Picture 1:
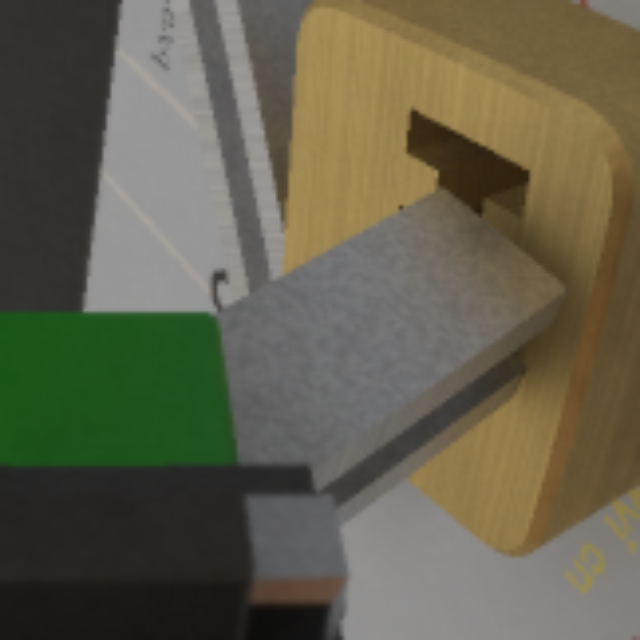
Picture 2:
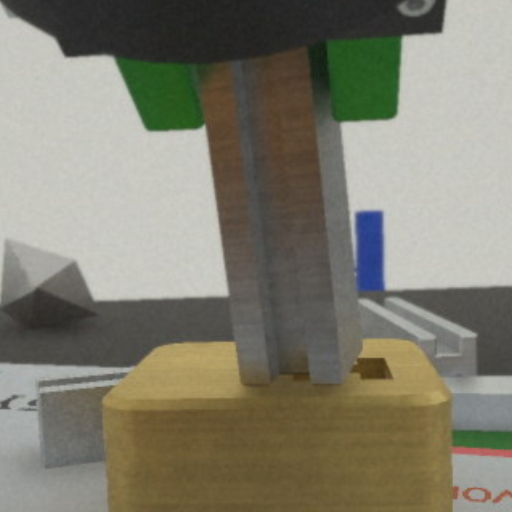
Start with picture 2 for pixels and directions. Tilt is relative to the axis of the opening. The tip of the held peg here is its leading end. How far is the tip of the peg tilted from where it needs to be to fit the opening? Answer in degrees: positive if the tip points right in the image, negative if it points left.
+5°
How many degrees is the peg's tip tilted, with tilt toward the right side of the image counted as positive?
5°
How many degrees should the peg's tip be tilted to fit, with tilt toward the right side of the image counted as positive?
-5°
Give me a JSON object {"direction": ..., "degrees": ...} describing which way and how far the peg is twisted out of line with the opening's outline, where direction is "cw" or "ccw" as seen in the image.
{"direction": "cw", "degrees": 14}
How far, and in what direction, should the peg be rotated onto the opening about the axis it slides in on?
14 degrees counterclockwise
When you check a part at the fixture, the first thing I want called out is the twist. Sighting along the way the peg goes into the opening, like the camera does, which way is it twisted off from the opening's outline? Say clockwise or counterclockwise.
clockwise
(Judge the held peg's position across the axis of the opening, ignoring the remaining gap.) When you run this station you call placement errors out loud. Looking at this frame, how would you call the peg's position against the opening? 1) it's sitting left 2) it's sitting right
1
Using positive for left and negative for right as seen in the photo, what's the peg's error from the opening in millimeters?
+7.3 mm
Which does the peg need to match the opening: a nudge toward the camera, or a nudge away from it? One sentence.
It needs a nudge away from the camera.
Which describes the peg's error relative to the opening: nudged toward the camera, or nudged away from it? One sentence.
It's nudged toward the camera.
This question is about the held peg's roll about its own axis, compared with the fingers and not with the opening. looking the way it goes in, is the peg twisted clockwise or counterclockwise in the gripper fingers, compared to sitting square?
clockwise
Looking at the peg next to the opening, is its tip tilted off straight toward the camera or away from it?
Its tip is tilted off away from the camera.
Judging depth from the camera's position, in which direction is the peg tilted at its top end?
Toward the camera's position
